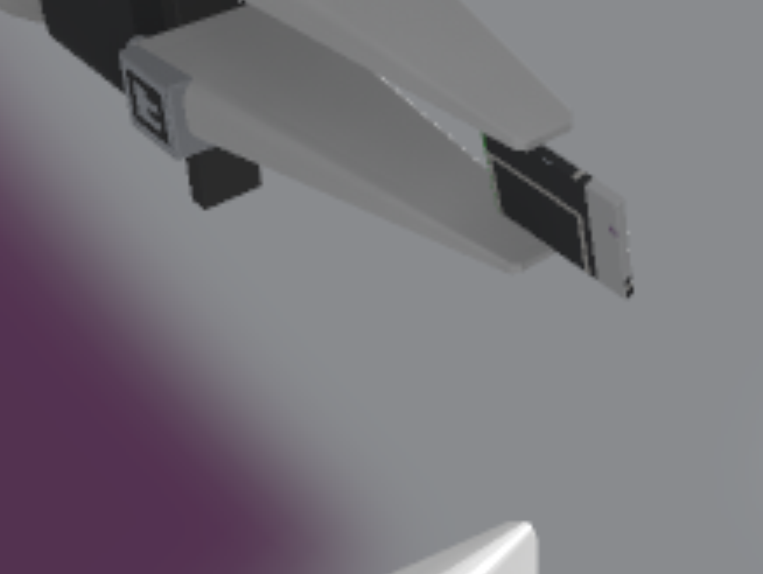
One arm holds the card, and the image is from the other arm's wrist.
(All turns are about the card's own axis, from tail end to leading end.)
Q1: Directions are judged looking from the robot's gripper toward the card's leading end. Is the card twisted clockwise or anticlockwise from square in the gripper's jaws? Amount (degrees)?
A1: 13° clockwise

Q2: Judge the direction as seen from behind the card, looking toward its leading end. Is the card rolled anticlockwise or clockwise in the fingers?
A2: Clockwise

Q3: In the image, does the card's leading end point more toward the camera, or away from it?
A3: Toward
